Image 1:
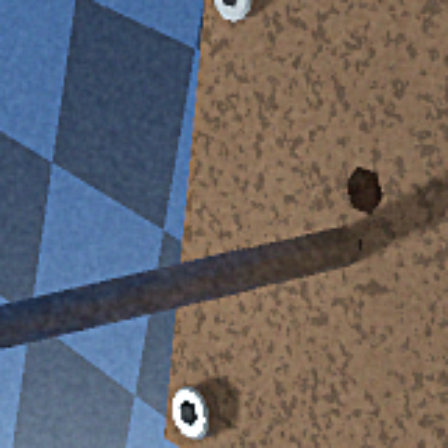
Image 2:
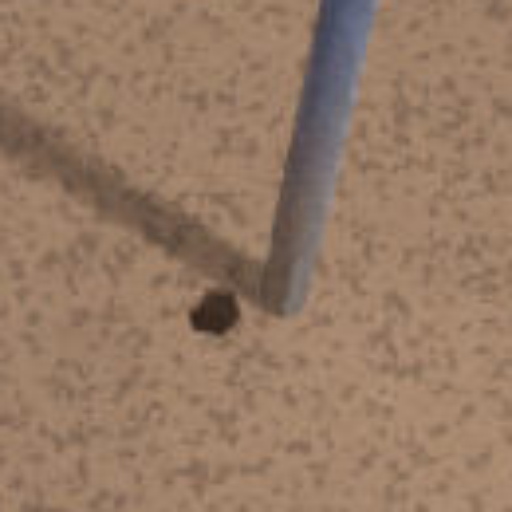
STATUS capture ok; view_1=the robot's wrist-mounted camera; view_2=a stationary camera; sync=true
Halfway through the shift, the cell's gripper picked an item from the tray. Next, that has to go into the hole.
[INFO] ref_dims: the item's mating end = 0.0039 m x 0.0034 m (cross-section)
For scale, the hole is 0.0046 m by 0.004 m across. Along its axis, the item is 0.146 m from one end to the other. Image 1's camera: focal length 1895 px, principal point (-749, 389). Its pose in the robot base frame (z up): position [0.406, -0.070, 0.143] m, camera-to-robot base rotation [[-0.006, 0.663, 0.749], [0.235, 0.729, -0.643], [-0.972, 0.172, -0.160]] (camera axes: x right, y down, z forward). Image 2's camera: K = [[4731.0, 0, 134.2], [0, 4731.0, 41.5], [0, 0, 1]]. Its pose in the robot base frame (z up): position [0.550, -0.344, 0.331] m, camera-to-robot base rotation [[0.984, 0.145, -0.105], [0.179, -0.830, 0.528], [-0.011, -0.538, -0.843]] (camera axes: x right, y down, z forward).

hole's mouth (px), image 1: (364, 190)
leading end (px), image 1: (348, 245)
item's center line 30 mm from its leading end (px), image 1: (42, 317)
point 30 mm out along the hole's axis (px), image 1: (63, 243)
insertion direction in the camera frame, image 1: [0.97, -0.17, 0.16]
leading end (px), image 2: (282, 298)
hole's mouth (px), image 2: (213, 310)
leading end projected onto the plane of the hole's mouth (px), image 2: (282, 300)
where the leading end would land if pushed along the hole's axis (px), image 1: (351, 245)
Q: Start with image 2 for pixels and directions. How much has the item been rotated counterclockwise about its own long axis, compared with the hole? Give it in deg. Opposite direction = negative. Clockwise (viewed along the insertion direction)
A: -21
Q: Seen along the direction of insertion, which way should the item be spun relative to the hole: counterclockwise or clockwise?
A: It should be spun counterclockwise.
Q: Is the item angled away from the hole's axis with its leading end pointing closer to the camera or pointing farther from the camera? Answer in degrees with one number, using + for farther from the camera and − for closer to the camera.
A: 1
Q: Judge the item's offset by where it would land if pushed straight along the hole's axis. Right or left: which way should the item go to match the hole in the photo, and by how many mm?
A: Left, 5 mm
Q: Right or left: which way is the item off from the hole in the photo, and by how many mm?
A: Right, 5 mm
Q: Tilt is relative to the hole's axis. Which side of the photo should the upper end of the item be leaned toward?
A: The left.
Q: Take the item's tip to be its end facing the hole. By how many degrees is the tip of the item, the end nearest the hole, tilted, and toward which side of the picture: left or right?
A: 5° to the left
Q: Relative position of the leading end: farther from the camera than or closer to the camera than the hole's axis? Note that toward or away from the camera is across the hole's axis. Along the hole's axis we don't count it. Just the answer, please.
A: farther
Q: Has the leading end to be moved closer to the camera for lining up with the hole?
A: yes
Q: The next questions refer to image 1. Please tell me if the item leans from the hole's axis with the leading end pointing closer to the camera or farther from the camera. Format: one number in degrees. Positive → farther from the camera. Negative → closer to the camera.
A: -4
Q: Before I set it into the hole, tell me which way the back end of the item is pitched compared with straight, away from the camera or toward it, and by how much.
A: Away from the camera by 4°
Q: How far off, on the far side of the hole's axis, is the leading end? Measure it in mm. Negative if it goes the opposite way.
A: 3
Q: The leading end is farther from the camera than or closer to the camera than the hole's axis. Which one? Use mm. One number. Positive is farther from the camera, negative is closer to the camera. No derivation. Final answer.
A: 3
